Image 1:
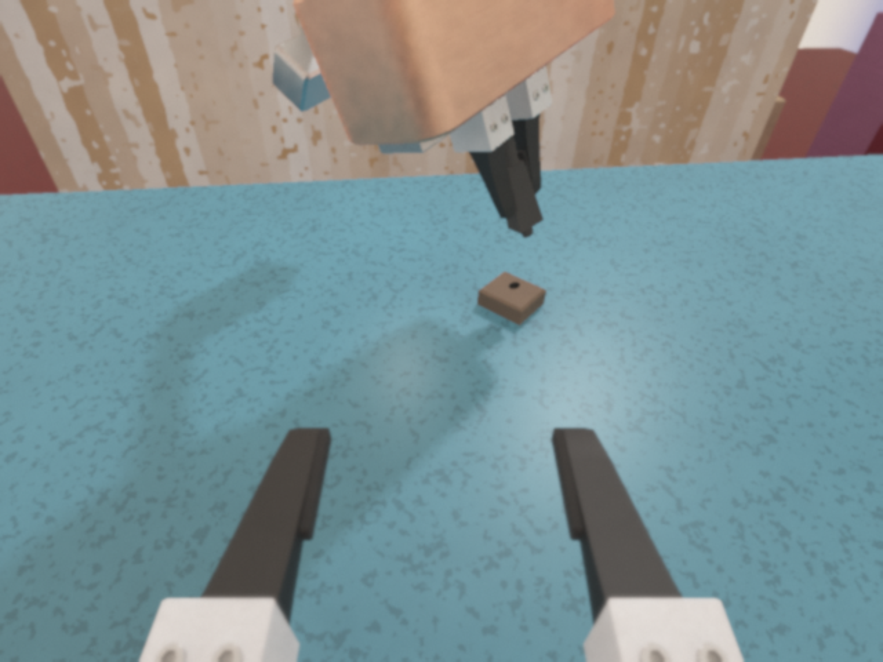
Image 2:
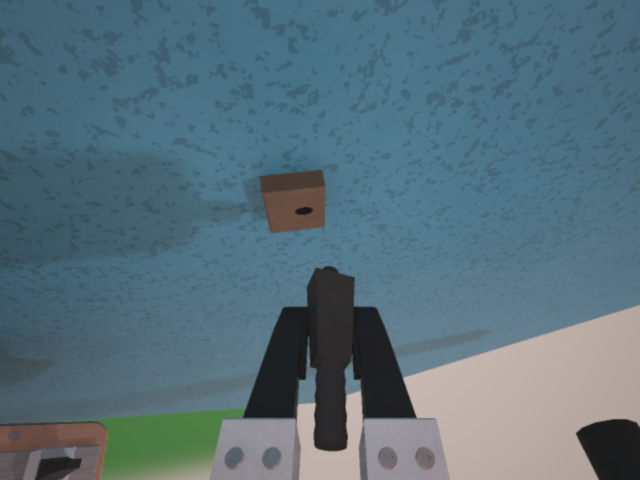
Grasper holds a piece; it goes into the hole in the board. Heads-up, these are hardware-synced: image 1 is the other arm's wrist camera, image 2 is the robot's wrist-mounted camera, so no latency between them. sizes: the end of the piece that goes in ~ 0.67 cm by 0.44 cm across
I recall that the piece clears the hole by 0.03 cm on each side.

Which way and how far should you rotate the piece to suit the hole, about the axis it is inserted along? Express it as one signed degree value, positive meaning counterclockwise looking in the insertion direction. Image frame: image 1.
+20°
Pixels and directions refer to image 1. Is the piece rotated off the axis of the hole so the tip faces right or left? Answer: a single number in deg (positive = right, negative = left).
20
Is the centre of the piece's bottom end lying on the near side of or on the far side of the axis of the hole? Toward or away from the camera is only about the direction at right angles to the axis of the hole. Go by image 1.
far side
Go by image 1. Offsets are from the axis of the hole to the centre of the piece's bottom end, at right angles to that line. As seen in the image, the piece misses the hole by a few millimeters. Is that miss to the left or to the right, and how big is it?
To the right, 3.4 mm
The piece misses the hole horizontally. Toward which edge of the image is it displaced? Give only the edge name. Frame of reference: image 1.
right
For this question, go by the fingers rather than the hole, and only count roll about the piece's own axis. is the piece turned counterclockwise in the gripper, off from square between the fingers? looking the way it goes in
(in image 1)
no
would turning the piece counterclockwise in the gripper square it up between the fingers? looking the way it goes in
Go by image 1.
yes
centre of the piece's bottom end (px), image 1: (528, 235)
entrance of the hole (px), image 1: (514, 285)
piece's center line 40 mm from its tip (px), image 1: (510, 161)
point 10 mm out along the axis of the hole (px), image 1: (516, 270)
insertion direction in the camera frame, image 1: [-0.02, 0.76, 0.65]
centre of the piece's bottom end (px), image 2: (330, 269)
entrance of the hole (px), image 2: (304, 211)
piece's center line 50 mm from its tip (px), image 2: (330, 405)
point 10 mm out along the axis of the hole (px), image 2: (307, 230)
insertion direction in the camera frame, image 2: [-0.16, -0.84, 0.51]
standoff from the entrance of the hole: 28.4 mm
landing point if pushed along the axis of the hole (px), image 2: (319, 209)
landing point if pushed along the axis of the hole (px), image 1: (521, 280)
